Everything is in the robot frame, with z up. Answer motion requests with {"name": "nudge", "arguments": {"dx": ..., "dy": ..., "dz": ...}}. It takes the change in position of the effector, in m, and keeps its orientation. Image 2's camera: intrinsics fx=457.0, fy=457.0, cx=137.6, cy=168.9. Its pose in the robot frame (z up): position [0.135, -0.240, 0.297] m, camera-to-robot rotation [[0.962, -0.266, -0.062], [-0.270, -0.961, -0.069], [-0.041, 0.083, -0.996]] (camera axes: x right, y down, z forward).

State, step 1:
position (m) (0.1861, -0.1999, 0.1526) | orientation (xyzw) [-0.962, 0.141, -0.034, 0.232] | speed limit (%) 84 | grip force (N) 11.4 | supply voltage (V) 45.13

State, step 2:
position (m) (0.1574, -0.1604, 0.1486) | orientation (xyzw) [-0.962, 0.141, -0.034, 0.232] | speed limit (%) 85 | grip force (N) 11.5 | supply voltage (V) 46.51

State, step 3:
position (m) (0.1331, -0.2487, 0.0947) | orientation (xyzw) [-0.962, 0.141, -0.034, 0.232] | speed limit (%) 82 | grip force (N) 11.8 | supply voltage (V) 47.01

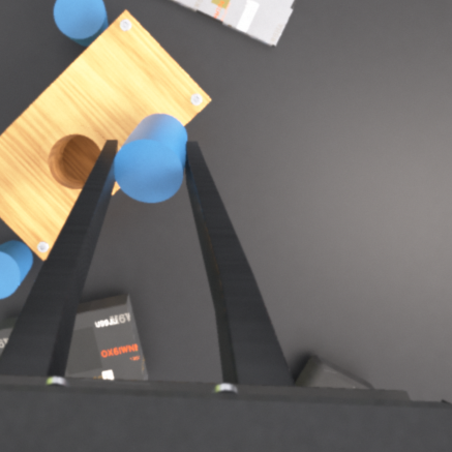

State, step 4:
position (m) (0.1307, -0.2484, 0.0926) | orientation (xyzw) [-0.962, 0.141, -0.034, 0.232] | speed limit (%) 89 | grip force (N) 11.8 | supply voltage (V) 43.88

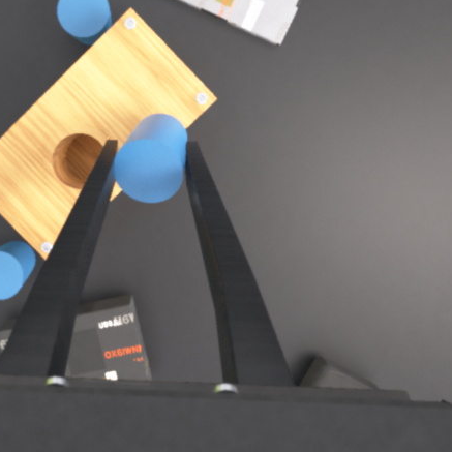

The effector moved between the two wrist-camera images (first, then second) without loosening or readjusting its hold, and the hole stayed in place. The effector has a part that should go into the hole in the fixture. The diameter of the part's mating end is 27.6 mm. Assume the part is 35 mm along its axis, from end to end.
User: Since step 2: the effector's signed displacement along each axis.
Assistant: (-0.0267, -0.0880, -0.0560)
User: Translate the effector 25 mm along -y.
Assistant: {"name": "nudge", "arguments": {"dx": 0.0000, "dy": -0.0250, "dz": 0.0000}}
